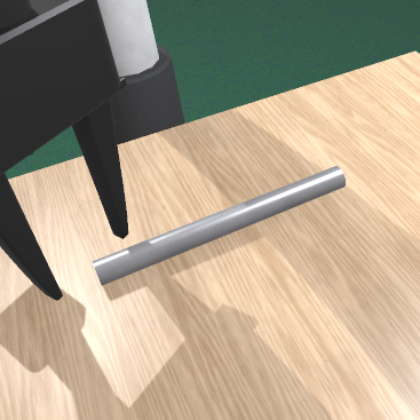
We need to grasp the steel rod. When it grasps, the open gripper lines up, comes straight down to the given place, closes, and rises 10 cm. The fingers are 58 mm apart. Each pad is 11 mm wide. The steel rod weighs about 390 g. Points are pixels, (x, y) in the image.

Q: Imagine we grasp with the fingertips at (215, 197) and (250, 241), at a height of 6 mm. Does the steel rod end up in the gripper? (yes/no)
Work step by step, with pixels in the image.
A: Way in: clear.
The fingers overlap it by 12 mm from their tips.
Width at the pads: 18 mm
Once gripped, the pads press on it head-on.
Weight: about 390 g
Center of mass: (227, 221), 6 mm horizontally from the middle of where it's gripped
The pads can hold that.
Answer: yes
